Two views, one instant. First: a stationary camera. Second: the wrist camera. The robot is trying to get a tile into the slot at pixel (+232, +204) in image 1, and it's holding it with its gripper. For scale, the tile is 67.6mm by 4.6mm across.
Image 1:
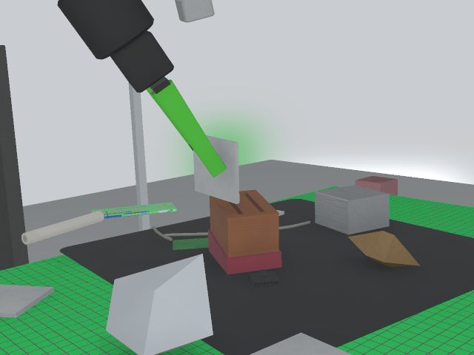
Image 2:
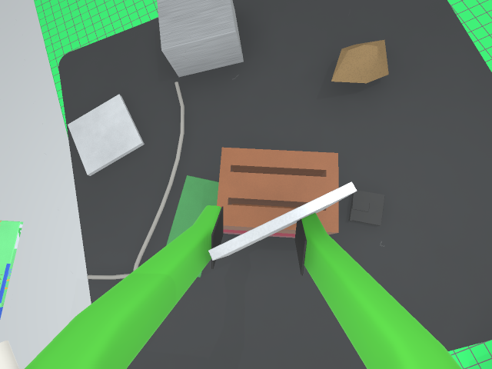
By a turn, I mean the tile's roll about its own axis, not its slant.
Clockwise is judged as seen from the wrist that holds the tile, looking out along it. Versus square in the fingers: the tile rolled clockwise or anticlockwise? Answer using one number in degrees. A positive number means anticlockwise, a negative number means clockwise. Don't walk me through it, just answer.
+29.0

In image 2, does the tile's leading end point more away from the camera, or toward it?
away
